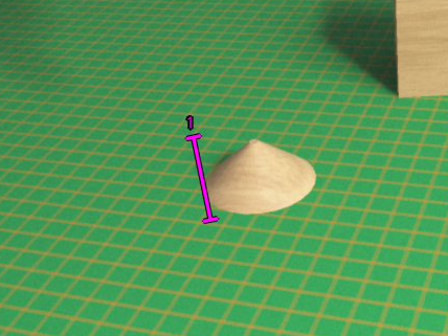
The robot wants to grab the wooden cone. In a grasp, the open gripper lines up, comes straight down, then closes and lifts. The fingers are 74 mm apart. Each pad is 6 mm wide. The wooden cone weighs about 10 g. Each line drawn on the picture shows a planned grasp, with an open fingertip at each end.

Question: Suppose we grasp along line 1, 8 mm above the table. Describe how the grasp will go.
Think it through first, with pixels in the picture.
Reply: Open fingertips: [193, 137] and [210, 219]
Way in: clear.
Between the pads: nothing. They close 5 mm short of it.
Answer: The fingers miss it, and close on air.
